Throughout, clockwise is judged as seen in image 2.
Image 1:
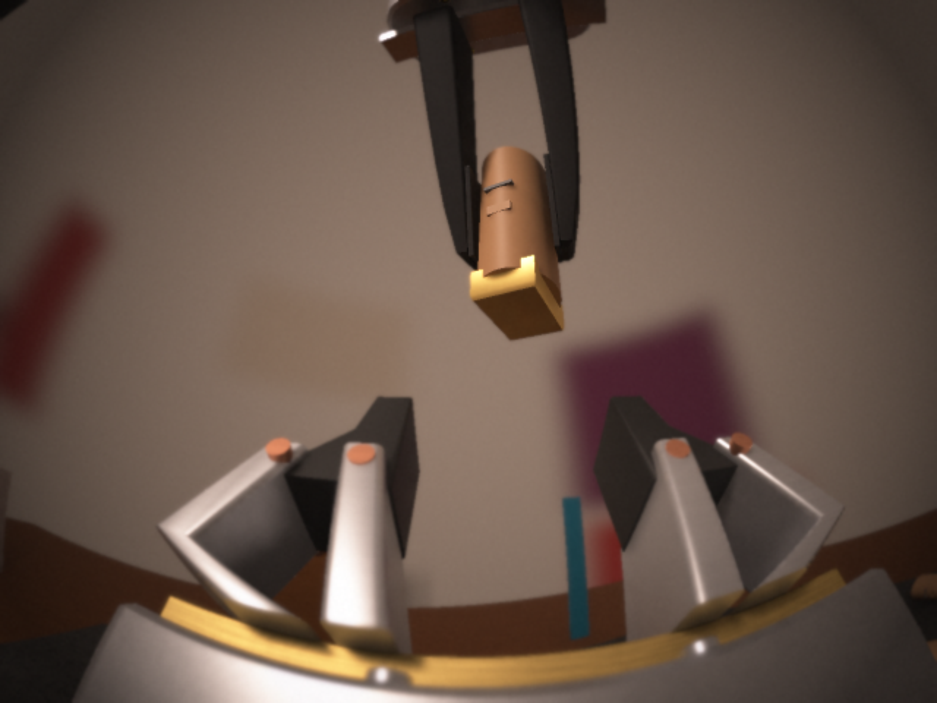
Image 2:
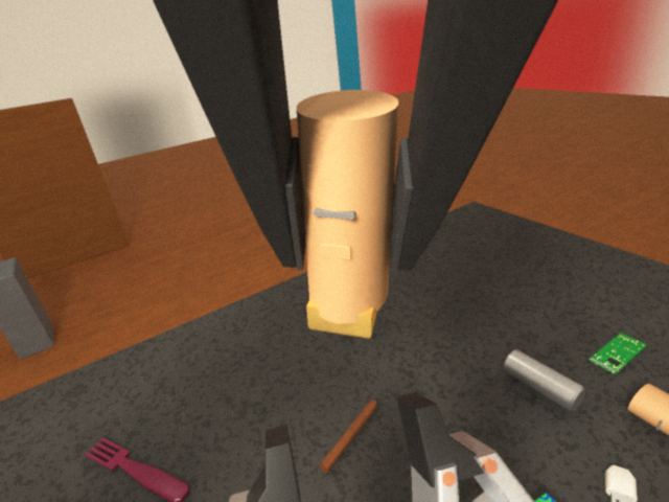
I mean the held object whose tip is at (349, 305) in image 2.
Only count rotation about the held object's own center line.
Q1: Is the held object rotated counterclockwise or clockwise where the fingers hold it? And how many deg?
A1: clockwise, 12°
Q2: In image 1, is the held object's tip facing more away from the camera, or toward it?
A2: toward
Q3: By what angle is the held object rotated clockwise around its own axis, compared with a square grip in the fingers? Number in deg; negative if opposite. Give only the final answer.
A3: 12
